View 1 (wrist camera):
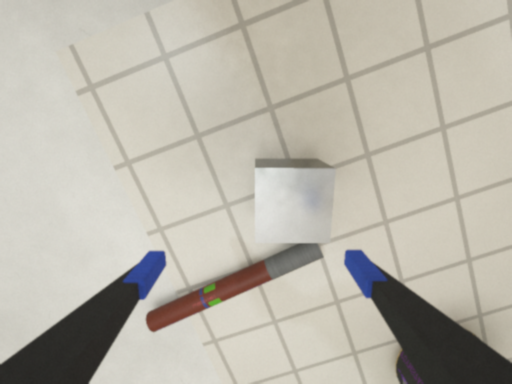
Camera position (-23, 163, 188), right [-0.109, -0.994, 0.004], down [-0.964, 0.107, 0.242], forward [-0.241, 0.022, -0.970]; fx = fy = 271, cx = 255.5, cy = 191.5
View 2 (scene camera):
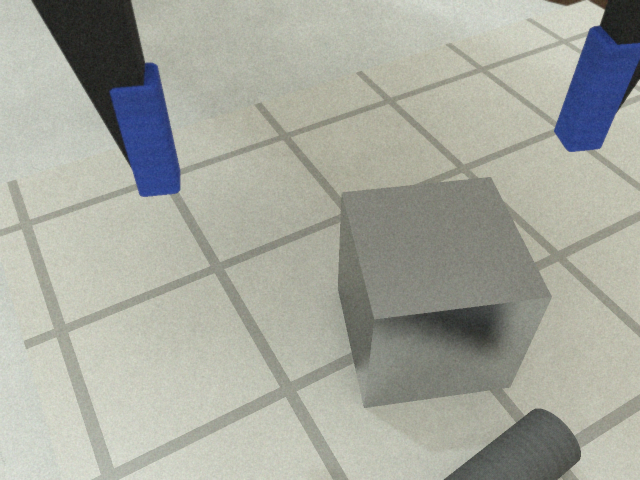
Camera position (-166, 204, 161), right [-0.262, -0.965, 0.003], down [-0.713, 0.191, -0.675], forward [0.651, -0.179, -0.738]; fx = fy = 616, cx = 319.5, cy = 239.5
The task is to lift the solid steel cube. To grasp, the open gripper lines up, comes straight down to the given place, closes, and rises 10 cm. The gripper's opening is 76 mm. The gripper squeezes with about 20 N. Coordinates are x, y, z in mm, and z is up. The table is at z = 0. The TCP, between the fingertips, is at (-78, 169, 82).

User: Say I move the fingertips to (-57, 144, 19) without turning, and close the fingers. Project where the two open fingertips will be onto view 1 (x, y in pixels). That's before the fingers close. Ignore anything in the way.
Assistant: (229, 175) and (349, 174)

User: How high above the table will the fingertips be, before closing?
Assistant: 19 mm

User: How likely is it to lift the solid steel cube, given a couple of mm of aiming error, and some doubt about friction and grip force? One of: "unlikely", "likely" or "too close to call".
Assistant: likely

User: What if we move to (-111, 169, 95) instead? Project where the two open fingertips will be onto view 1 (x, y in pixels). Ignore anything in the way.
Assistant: (171, 345) and (356, 344)

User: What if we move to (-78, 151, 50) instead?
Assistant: (218, 226) and (358, 225)
